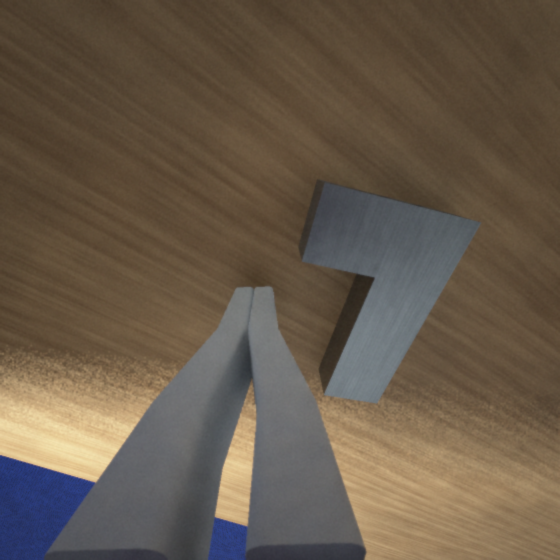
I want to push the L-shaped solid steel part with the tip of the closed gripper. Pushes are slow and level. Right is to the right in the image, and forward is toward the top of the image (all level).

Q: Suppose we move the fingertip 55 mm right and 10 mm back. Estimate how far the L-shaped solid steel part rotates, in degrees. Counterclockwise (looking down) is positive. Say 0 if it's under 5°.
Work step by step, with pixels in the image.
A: The push goes from (255, 312) to (381, 330).
In the image, it goes mostly right.
The center of mass is at (374, 294).
The push's line passes below the center of mass.
Pushing right, below the center of mass, turns it counterclockwise.
Answer: 29

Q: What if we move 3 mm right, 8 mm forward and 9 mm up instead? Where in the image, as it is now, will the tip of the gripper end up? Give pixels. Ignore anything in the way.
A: (262, 306)
